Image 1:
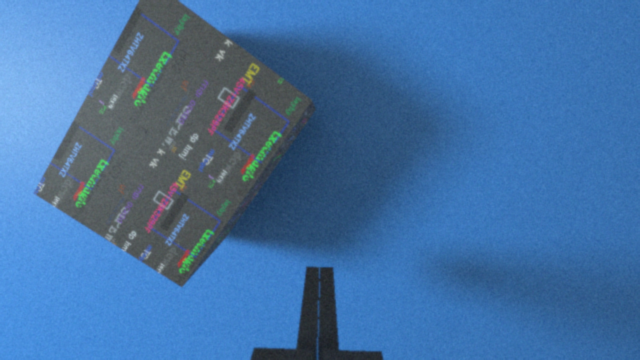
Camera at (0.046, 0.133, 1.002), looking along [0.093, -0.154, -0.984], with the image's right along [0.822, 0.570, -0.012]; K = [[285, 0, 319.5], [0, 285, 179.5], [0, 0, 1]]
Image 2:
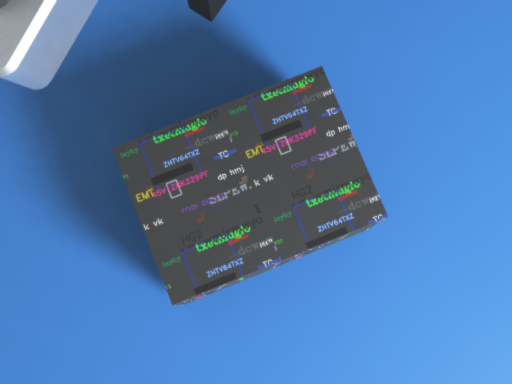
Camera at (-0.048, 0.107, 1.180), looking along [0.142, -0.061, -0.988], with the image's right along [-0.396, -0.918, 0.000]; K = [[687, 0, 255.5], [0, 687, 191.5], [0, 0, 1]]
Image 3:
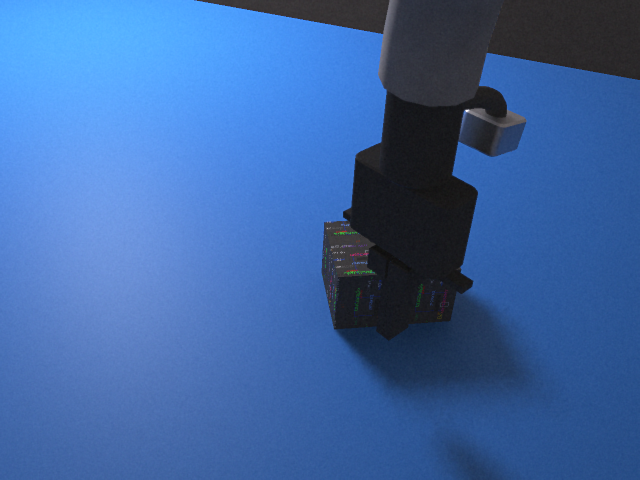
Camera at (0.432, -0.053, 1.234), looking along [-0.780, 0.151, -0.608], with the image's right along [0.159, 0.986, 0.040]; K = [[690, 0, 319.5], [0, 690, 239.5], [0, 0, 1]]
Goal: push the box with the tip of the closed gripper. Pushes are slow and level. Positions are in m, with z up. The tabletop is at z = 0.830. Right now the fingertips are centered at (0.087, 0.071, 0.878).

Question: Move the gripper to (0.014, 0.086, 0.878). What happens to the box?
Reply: It slides along with almost no turn.

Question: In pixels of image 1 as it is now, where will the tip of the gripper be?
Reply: (203, 173)

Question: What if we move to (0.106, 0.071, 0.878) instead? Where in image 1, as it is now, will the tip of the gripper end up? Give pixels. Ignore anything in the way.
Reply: (351, 307)

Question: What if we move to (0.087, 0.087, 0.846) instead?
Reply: (336, 234)

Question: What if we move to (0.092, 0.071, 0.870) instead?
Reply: (327, 282)
